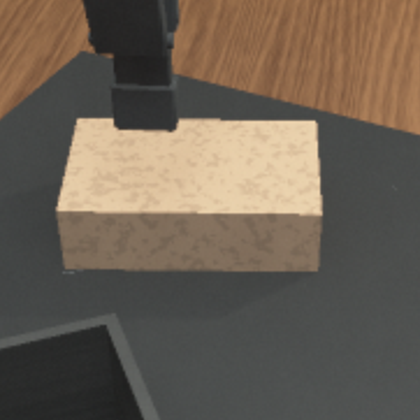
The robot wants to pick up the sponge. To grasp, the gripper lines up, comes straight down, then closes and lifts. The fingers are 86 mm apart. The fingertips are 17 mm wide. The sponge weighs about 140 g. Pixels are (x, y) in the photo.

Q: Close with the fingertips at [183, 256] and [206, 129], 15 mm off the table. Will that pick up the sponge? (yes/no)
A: yes
